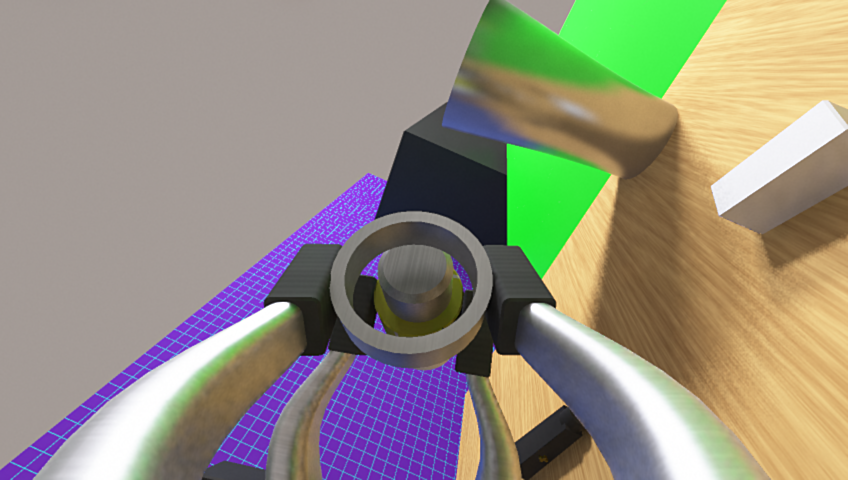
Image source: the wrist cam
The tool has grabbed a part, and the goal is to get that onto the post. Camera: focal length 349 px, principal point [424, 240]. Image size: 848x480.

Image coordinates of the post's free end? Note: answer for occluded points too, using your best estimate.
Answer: [414, 264]
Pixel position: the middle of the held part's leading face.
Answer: [413, 293]
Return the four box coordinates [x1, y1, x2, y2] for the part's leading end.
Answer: [339, 235, 486, 368]
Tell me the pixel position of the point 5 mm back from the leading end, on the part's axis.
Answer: [412, 283]
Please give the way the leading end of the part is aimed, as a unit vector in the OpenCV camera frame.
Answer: [0.02, 0.59, 0.81]
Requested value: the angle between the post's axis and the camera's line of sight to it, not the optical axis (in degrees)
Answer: 28.8
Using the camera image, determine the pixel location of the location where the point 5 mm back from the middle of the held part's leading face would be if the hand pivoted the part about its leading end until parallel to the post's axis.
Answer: [411, 284]
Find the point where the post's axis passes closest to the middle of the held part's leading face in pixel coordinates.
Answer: [412, 246]
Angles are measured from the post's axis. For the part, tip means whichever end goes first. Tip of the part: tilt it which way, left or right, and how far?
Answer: 1.9° to the right
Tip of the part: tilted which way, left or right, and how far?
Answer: 1.9° to the left
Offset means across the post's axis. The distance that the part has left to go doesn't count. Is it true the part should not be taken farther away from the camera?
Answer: No
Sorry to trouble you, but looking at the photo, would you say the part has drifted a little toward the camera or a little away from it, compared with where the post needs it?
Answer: toward
